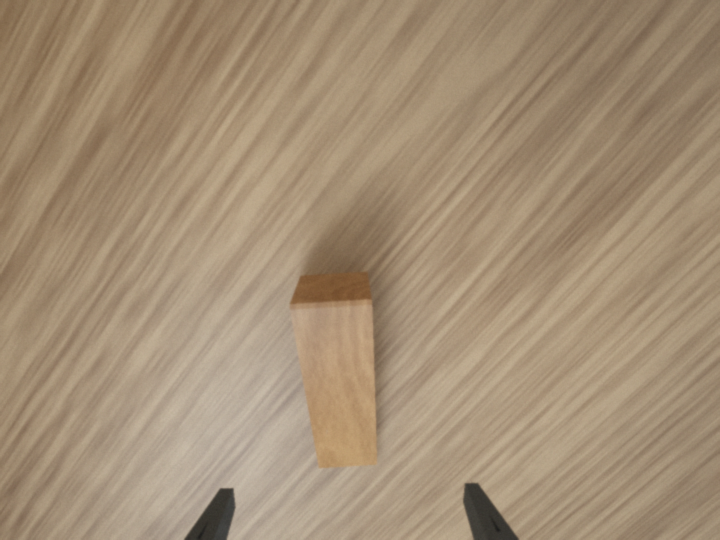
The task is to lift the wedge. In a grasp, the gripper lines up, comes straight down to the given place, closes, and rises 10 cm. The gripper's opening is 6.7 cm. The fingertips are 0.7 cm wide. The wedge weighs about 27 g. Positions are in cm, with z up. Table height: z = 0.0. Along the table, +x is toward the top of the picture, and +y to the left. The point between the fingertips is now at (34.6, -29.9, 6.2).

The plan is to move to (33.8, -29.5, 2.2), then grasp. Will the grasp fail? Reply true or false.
true

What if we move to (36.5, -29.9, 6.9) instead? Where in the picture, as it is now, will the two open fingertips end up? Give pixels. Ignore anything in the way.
(220, 462) and (476, 457)
